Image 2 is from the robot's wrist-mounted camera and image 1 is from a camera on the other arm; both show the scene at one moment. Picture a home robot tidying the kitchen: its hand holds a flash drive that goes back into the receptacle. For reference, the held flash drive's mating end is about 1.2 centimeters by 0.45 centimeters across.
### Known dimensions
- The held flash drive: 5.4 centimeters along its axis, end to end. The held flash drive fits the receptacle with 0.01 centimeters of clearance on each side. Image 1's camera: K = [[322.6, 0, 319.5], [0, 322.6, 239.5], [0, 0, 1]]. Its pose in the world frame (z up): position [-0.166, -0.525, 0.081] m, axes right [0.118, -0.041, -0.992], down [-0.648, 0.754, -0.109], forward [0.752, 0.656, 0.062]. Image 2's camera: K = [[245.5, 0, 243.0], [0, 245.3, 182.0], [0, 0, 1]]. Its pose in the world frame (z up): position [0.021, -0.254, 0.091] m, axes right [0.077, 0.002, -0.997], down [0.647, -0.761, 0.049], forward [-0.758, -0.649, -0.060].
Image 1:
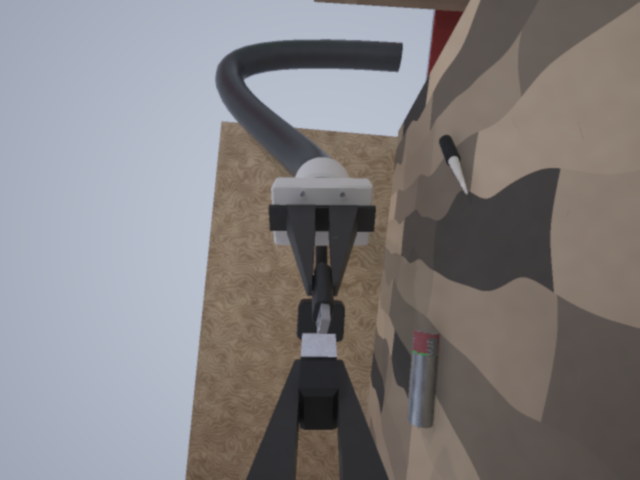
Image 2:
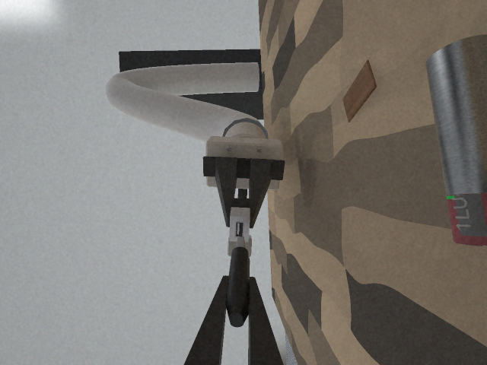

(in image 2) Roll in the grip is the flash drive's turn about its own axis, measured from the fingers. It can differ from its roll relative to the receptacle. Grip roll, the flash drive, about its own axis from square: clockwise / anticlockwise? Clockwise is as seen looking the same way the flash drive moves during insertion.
anticlockwise

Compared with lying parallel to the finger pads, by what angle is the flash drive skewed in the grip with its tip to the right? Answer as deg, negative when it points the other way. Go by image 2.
1.2

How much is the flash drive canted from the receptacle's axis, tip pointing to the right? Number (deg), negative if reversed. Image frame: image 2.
1.0

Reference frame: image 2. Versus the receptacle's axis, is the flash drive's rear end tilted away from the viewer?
yes

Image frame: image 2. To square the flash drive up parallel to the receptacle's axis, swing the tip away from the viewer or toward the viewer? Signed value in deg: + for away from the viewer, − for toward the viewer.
1.7

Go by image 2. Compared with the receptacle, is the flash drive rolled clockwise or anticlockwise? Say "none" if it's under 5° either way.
anticlockwise

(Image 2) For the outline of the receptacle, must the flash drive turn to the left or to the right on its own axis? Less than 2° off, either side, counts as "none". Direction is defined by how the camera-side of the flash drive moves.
right
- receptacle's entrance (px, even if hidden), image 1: (318, 352)
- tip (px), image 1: (323, 329)
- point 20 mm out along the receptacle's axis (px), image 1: (319, 322)
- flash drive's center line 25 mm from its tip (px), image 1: (322, 297)
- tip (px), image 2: (241, 243)
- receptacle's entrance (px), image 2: (239, 229)
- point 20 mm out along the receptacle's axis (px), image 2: (238, 248)
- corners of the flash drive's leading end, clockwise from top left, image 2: (237, 236), (243, 236), (246, 250), (239, 250)
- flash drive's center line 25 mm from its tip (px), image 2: (239, 272)
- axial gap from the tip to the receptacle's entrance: 15.3 mm
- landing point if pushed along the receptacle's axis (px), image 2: (242, 230)
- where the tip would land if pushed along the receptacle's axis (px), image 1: (323, 352)

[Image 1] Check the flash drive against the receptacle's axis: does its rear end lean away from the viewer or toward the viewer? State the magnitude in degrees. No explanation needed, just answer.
1.7° toward

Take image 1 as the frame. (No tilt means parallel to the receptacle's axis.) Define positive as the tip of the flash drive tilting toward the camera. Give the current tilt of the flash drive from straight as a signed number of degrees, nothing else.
-1.7
